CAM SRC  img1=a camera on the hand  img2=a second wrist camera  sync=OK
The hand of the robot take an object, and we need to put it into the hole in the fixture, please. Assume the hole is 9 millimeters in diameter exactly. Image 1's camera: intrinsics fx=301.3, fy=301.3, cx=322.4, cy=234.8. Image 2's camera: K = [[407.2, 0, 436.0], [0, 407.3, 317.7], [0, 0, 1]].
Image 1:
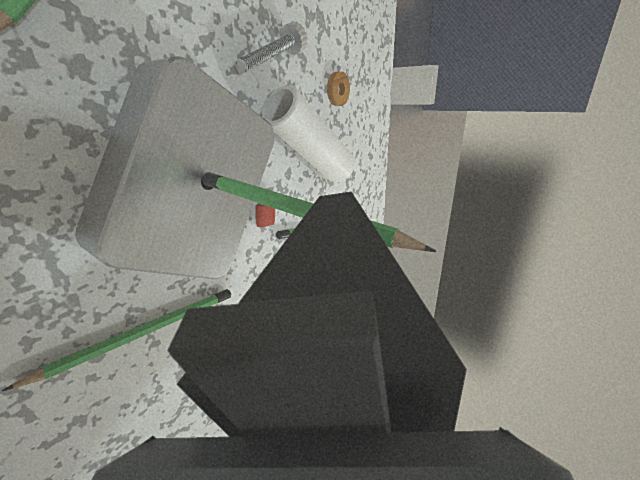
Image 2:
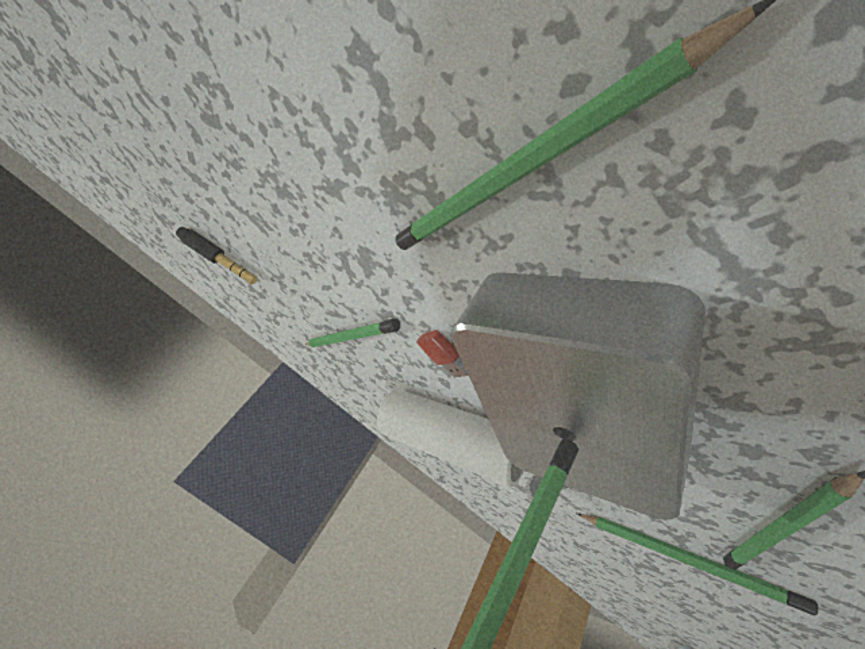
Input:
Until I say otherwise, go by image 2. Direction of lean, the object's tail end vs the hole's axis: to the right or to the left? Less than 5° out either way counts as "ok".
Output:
ok

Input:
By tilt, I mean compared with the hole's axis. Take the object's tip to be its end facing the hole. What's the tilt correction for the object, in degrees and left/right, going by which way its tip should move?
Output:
4° left

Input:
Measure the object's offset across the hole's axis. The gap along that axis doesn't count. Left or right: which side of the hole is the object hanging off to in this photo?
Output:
right
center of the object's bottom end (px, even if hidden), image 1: (207, 178)
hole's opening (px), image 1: (208, 182)
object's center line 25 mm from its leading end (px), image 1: (238, 188)
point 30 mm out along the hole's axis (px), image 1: (243, 190)
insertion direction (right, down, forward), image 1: [-0.79, -0.24, 0.56]
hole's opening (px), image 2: (564, 434)
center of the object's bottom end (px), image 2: (570, 443)
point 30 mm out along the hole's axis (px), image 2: (536, 507)
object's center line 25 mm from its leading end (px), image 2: (543, 502)
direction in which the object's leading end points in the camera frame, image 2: [0.55, -0.66, 0.52]
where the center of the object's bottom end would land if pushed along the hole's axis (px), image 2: (572, 438)
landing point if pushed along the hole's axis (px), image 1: (204, 177)

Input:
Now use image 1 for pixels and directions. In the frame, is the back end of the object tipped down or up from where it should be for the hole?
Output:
down

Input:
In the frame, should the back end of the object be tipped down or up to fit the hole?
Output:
up

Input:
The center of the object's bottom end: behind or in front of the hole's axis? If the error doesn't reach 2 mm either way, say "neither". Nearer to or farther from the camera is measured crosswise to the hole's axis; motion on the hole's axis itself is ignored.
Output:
in front
